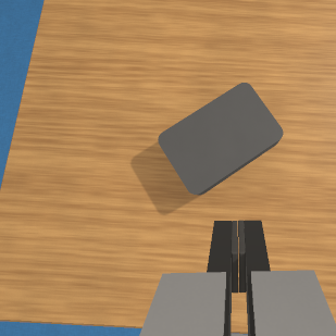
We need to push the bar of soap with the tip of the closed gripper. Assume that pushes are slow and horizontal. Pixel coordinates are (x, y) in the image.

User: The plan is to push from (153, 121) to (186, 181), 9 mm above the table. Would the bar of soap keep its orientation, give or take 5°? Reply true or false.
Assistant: false
